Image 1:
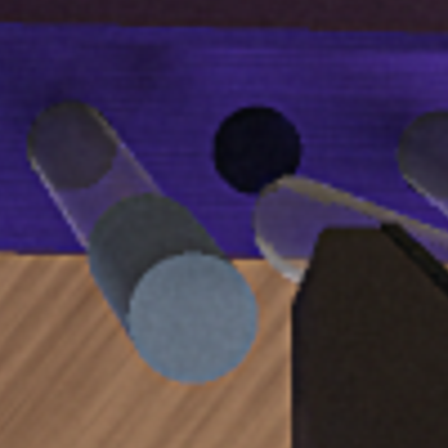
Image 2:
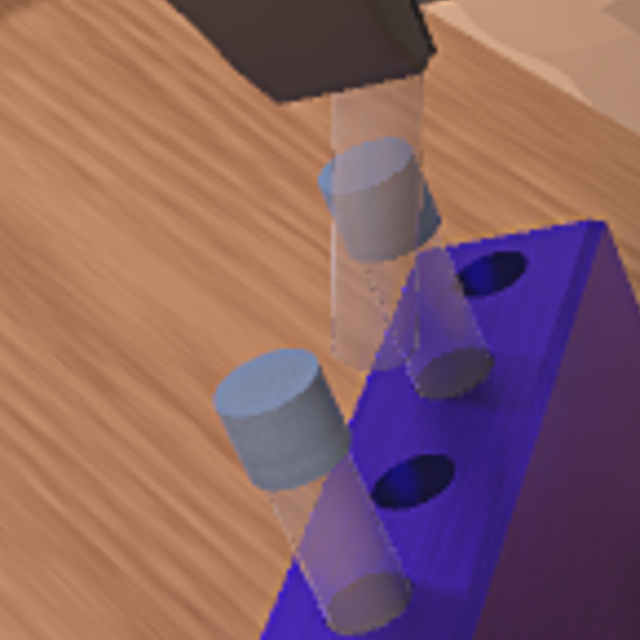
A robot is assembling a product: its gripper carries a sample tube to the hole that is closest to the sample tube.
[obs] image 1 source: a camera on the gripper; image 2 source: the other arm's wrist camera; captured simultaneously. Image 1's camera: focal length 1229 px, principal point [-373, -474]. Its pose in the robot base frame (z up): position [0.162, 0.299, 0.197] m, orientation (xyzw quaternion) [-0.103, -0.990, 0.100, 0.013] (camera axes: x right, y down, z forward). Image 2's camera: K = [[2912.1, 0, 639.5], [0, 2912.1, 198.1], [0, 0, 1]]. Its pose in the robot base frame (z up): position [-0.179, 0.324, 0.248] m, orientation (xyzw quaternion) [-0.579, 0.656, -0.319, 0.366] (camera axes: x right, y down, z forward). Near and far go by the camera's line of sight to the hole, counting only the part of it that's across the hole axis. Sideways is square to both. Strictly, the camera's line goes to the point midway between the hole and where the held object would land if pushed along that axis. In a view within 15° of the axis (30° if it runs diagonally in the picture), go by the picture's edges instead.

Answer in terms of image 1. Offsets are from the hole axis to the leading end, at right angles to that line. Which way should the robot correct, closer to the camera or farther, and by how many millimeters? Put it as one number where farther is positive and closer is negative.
+2.8 mm
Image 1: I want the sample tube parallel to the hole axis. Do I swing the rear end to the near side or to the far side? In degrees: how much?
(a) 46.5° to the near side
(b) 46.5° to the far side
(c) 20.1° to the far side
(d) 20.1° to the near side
c
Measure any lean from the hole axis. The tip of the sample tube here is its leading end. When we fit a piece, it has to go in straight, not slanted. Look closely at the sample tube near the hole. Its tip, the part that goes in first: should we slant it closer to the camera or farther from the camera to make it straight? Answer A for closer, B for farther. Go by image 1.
A
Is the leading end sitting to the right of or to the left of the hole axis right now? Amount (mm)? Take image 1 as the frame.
left, 2.5 mm
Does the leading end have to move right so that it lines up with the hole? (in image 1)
yes
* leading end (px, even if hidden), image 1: [301, 228]
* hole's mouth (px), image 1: [256, 150]
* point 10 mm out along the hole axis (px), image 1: [303, 197]
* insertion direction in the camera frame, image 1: [0.00, -0.01, 1.00]
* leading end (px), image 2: [373, 352]
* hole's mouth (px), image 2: [413, 481]
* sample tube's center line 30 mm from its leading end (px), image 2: [378, 118]
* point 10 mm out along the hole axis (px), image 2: [383, 415]
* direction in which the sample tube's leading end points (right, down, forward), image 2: [-0.06, 0.90, 0.43]
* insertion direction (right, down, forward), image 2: [0.31, 0.82, 0.48]
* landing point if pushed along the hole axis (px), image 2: [422, 462]
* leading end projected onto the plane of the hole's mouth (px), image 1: [224, 148]
